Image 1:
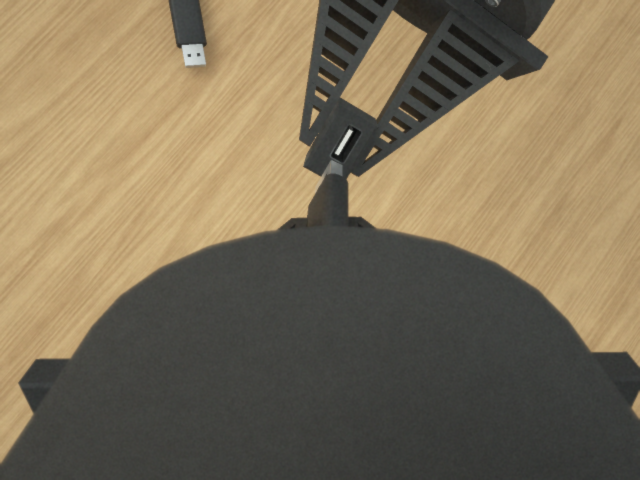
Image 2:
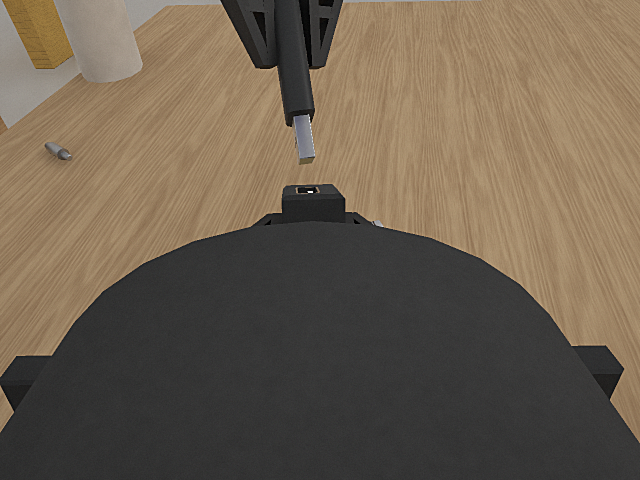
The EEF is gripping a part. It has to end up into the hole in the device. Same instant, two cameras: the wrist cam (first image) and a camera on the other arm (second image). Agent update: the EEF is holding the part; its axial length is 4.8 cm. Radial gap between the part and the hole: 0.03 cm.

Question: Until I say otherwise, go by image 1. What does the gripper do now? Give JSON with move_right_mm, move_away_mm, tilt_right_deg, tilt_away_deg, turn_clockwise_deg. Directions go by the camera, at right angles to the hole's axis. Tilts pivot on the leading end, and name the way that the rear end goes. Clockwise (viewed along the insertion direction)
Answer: {"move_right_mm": 5.4, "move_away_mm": -9.4, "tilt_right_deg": 0, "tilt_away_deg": -13, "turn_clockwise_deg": 3}
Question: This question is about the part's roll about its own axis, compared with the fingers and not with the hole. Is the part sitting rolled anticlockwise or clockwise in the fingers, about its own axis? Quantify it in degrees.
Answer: 27 degrees clockwise
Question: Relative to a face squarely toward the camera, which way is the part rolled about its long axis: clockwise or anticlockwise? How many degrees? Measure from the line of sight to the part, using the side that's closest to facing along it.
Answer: 24 degrees clockwise
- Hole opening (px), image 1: [345, 144]
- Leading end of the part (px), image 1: [328, 176]
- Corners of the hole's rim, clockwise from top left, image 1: [348, 124], [362, 132], [343, 163], [330, 156]
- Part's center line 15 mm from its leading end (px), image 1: [327, 200]
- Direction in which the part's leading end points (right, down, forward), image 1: [0.04, -0.62, 0.78]
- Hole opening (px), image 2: [307, 190]
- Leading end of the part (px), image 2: [306, 161]
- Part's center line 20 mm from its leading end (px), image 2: [296, 91]
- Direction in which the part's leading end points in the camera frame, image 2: [0.15, 0.99, 0.04]
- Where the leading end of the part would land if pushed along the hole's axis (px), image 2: [307, 185]
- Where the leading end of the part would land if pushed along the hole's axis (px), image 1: [329, 170]
